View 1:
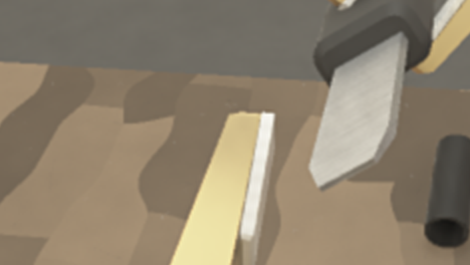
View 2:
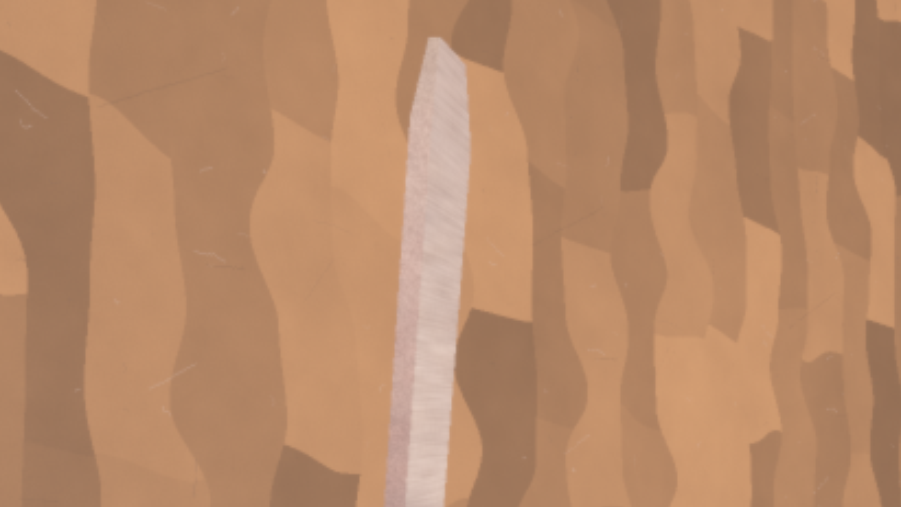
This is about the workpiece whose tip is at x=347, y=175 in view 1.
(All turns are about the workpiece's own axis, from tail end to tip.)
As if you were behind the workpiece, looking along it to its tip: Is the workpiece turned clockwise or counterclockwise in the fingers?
counterclockwise

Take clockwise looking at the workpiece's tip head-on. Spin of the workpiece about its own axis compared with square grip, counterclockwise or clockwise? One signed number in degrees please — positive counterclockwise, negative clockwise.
-17

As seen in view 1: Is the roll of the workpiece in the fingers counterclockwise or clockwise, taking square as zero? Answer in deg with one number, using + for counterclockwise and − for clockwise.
-17
